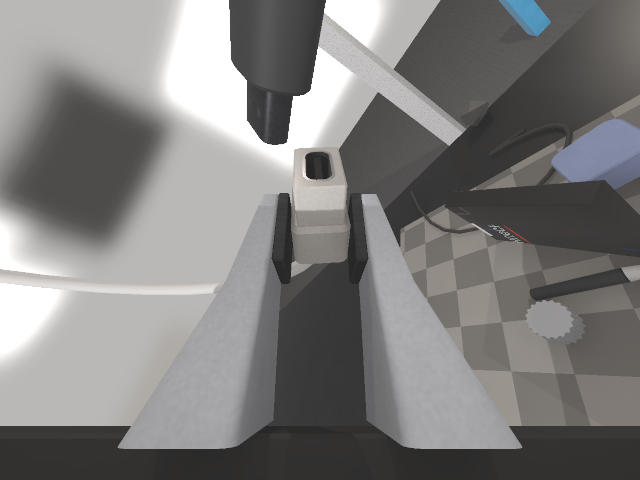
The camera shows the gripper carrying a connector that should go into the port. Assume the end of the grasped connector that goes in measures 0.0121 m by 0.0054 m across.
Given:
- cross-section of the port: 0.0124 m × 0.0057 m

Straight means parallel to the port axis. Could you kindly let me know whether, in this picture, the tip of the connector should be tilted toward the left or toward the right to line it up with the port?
The tip should be tilted toward the right.
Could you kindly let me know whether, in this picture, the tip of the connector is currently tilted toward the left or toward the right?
The tip is tilted toward the left.
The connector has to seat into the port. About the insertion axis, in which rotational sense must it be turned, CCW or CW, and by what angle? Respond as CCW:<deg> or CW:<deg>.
CW:25.4
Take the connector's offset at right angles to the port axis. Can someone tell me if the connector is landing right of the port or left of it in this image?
It's landing left of it.
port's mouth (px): (318, 164)
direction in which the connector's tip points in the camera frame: [-0.22, 0.68, 0.70]
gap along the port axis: 8.1 mm
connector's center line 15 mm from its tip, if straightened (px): (250, 33)
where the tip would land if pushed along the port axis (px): (272, 167)
